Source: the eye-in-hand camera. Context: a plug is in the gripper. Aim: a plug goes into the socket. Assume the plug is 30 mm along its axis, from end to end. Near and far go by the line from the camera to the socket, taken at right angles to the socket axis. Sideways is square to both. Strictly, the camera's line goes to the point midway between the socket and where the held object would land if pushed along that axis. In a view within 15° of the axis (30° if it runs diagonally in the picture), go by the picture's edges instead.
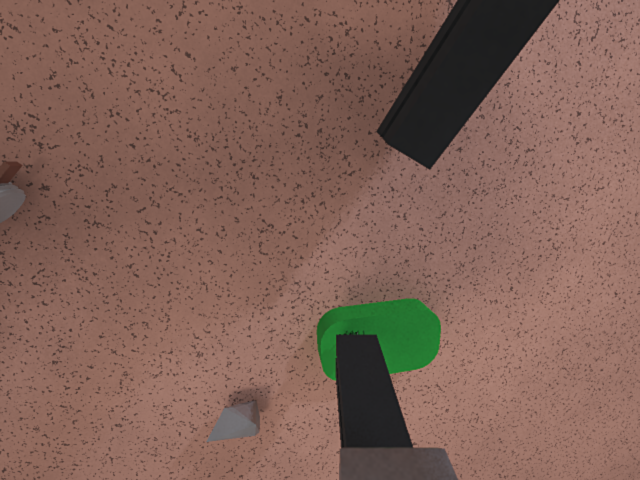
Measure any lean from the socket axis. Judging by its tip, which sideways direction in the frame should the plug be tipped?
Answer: Left

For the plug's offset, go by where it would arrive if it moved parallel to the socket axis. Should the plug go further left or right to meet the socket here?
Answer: left

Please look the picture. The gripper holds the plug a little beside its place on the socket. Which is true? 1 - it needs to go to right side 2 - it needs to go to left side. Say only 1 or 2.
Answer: 2

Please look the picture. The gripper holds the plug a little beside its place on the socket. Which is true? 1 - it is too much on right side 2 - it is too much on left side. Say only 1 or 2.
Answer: 1
